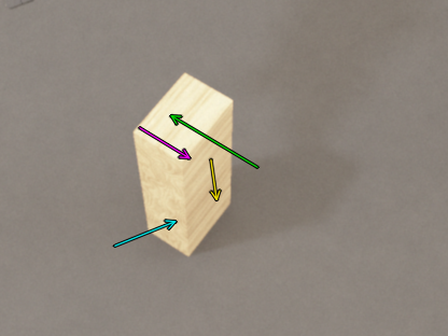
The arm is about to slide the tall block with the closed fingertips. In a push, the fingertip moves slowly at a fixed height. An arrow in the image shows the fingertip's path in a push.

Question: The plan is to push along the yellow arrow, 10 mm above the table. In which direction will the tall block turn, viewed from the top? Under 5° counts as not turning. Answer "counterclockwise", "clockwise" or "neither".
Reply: clockwise
